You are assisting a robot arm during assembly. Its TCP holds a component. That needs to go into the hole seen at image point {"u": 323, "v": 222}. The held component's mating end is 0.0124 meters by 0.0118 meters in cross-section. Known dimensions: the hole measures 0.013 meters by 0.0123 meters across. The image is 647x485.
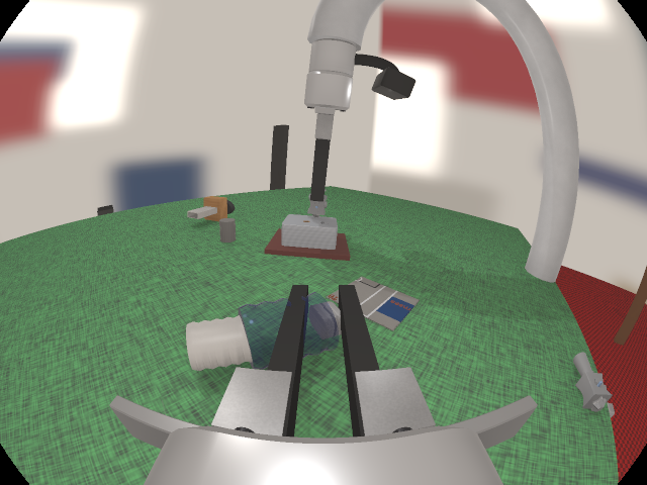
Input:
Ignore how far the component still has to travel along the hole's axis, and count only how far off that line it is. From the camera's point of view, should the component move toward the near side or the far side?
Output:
Toward the near side.
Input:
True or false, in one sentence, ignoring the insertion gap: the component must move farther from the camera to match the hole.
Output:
False, it must not move farther from the camera.
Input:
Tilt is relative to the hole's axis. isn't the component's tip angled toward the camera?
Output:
no
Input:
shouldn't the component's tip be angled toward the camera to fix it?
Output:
yes
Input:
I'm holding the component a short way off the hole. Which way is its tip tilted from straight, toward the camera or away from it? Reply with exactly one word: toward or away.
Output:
away
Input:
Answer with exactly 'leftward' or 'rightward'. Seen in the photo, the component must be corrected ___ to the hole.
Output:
rightward
